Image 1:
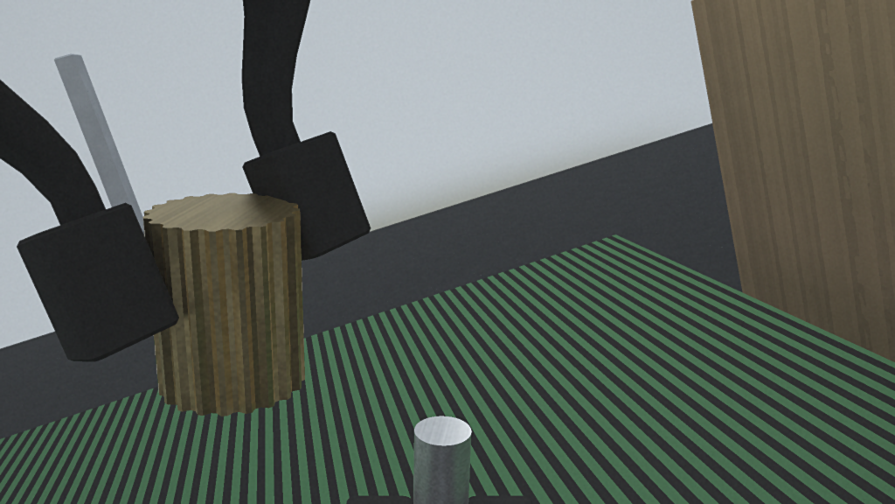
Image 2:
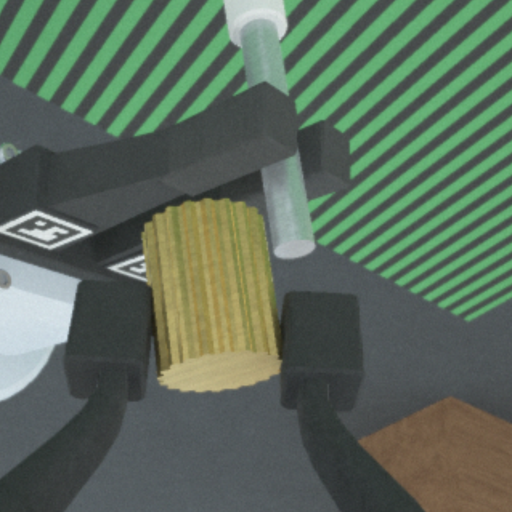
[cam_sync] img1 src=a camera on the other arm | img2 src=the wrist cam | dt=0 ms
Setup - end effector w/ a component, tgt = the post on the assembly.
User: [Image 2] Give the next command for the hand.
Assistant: Shift the component 14.8 mm right and 24.3 mm to the far side. Then push it straight on.
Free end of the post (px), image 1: (442, 430)
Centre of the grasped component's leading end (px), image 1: (233, 381)
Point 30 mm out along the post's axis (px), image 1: (448, 213)
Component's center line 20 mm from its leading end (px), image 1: (224, 238)
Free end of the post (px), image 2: (294, 249)
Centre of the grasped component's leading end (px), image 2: (202, 229)
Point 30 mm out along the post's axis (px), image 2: (320, 404)
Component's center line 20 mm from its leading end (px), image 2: (218, 349)
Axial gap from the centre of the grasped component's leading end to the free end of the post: 5.5 mm
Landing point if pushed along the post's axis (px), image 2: (198, 198)
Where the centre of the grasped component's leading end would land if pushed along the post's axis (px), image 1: (235, 417)
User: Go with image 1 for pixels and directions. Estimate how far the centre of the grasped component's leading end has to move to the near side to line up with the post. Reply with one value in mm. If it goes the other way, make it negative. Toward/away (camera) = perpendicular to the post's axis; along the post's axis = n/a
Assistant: 6.0
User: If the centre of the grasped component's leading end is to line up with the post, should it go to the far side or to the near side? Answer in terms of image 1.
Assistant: Near side
